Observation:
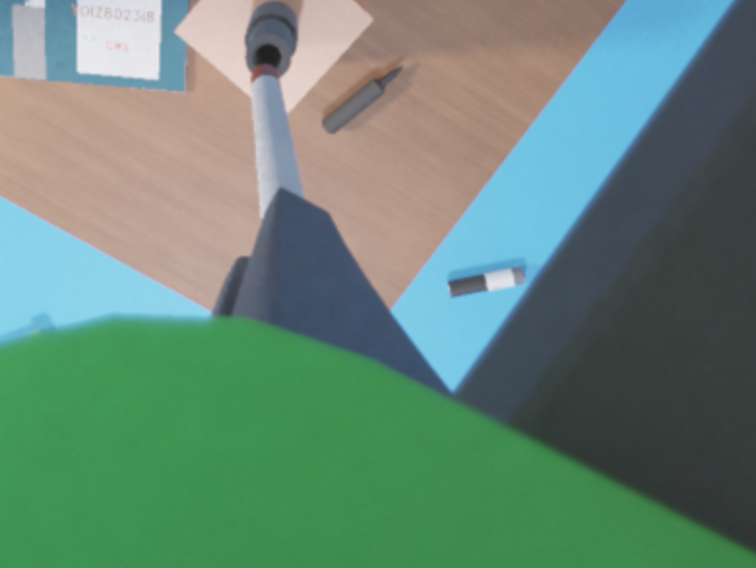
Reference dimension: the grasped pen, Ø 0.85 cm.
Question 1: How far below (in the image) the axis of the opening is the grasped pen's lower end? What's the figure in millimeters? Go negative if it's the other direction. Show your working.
Leading end at (264, 77), opening at (268, 57)
Gap along the axis ≈ 42.3 mm
Pushed straight in, it lands at (269, 49)
Its miss has a component of 8.7 px up in the image
Scale that way ≈ 2.95 px/mm
Offset = 8.7 / 2.95 = 2.9 mm
So: -2.9
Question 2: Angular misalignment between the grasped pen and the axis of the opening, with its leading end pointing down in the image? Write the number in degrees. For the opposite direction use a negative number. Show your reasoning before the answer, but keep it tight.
Leading end at (264, 77)
50 mm back along its center line: (272, 131)
If it were straight, that would be at (256, 126)
The difference has a component of 5.4 px down in the image
At about 4.11 px/mm, that's 5.4 / 4.11 = 1.3 mm
Its tail end leans asin(1.3 / 50) = 1° that way, so its leading end points up in the image
So: -1
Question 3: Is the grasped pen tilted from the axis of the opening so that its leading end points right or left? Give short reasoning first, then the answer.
Leading end at (264, 77)
50 mm back along its center line: (272, 131)
If it were straight, that would be at (256, 126)
The difference has a component of 15.6 px right
At about 4.27 px/mm, that's 15.6 / 4.27 = 3.7 mm
Its tail end leans asin(3.7 / 50) = 4° that way, so its leading end points left
So: Left
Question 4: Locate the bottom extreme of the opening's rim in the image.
(268, 70)
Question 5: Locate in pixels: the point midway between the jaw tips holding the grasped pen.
(276, 244)
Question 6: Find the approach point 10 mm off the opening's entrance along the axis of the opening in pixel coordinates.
(267, 64)
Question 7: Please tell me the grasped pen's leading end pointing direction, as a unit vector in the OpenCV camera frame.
[-0.05, -0.39, 0.92]
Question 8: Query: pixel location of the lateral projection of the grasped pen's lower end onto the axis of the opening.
(263, 87)
